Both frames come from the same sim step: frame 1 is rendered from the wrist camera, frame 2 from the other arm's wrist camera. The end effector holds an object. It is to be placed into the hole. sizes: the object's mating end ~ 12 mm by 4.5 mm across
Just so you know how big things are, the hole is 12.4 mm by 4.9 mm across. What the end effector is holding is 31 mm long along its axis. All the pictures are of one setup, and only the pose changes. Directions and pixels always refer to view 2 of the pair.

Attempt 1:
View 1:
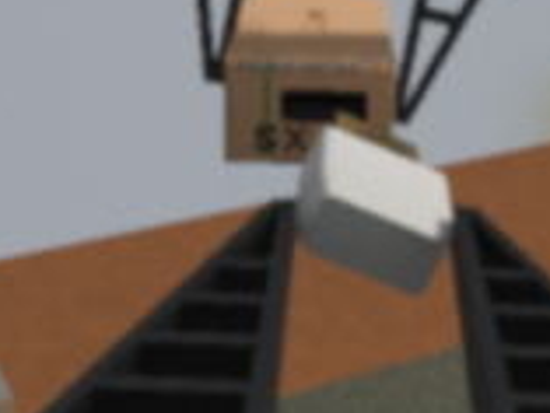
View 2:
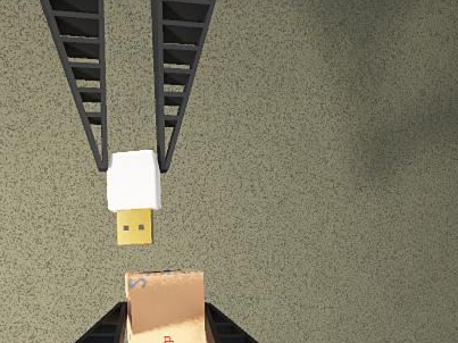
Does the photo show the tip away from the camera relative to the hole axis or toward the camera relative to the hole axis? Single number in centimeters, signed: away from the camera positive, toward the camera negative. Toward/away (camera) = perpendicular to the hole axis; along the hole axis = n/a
0.09
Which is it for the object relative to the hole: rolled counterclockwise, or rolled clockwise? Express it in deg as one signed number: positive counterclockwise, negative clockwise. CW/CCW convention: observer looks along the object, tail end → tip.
-22
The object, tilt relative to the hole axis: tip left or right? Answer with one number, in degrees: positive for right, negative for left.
-1
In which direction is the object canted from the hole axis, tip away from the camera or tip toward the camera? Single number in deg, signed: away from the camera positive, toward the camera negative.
-3

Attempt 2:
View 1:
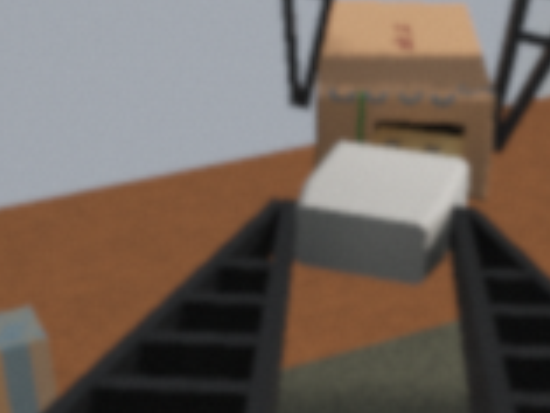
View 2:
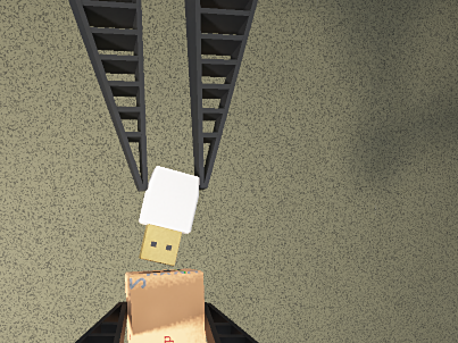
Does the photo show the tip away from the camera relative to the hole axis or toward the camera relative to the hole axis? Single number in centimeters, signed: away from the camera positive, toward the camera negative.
-0.02
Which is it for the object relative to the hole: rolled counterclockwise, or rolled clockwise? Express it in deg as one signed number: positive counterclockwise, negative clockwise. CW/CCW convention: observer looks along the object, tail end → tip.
0
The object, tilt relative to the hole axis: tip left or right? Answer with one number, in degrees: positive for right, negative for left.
-15
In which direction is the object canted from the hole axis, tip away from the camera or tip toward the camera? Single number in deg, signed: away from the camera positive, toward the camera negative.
-3

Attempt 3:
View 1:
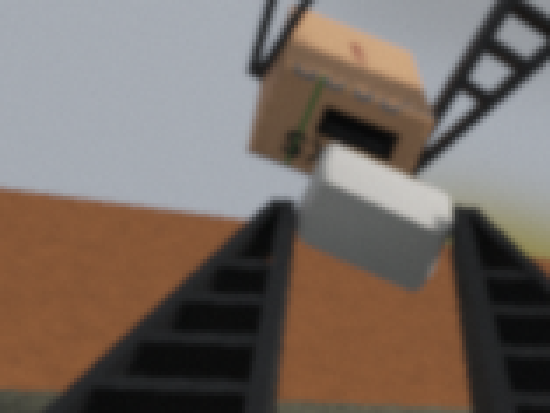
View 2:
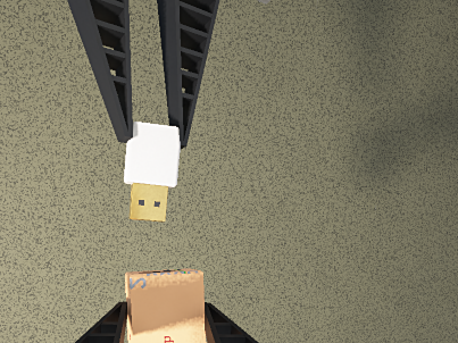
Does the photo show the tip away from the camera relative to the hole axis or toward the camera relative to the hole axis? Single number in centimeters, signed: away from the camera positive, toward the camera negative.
-0.03
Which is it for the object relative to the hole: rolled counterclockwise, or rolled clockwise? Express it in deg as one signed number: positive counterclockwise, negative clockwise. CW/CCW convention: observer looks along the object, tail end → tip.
-1
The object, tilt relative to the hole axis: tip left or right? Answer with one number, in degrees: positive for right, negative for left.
-7
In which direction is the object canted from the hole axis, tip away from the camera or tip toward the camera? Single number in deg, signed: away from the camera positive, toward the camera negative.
3

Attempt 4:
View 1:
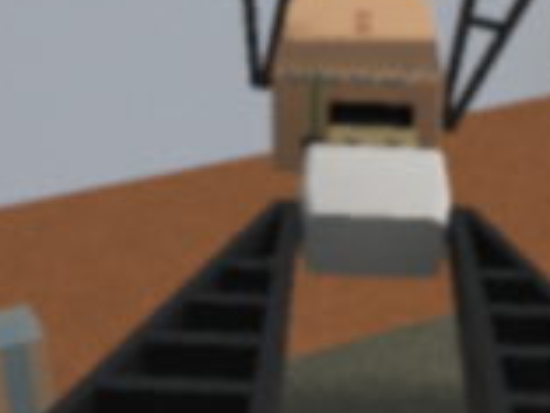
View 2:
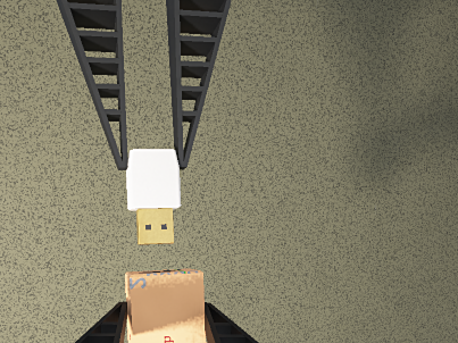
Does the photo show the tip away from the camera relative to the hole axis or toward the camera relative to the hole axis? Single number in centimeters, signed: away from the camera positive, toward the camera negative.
0.00
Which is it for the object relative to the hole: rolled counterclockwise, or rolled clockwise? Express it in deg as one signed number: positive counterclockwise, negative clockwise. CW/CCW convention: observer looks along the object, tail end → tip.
0
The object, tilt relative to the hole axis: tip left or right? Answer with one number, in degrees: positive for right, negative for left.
0
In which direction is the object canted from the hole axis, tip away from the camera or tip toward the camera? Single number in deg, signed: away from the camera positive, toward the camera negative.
0
